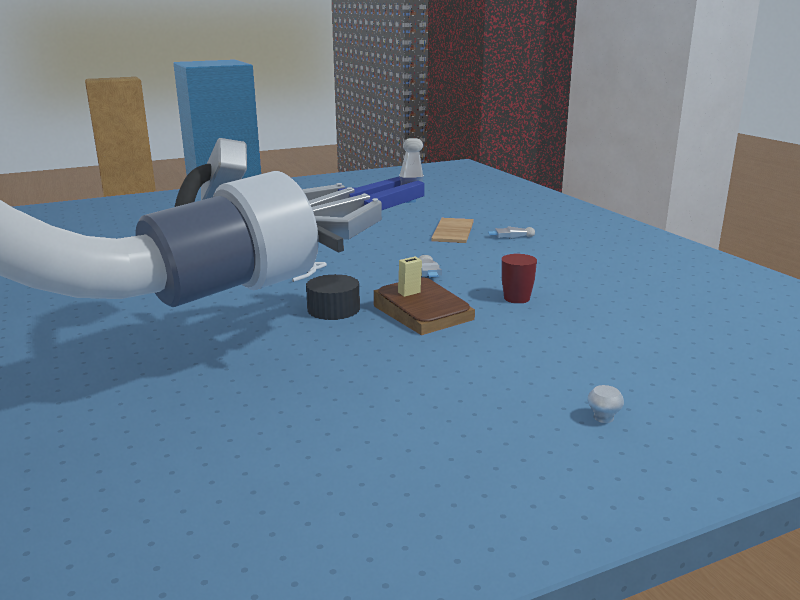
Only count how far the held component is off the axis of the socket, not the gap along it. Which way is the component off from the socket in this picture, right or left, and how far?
Left, 3 mm

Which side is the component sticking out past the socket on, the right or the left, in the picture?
left
